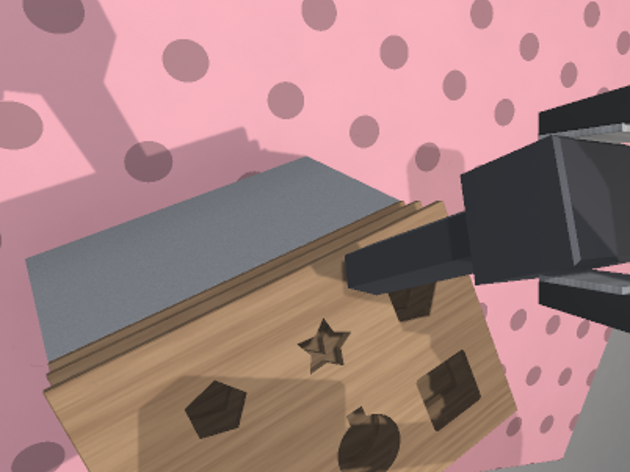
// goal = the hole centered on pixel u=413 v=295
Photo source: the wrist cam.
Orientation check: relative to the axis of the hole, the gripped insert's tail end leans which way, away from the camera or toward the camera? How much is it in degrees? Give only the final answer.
away, 1 degree
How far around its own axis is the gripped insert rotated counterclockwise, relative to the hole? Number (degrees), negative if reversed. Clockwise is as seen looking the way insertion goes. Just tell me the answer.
-23
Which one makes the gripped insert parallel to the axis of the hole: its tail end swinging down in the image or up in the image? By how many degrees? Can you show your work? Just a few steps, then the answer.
Leading end at (365, 270)
50 mm back along its center line: (452, 244)
If it were straight, that would be at (441, 287)
The difference has a component of 44.9 px up in the image
At about 3.66 px/mm, that's 44.9 / 3.66 = 12.3 mm
Its tail end leans asin(12.3 / 50) = 14° that way, so its leading end points down in the image
Answer: down, 14 degrees
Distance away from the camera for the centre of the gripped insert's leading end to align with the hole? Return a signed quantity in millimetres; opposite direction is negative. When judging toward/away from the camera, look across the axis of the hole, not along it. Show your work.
Leading end at (365, 270), hole at (413, 295)
Gap along the axis ≈ 10.0 mm
Pushed straight in, it lands at (353, 267)
Its miss has a component of 65.0 px toward the camera
Scale that way ≈ 2.45 px/mm
Offset = 65.0 / 2.45 = 26.5 mm
Answer: 26.5
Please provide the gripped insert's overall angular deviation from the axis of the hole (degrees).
14 degrees
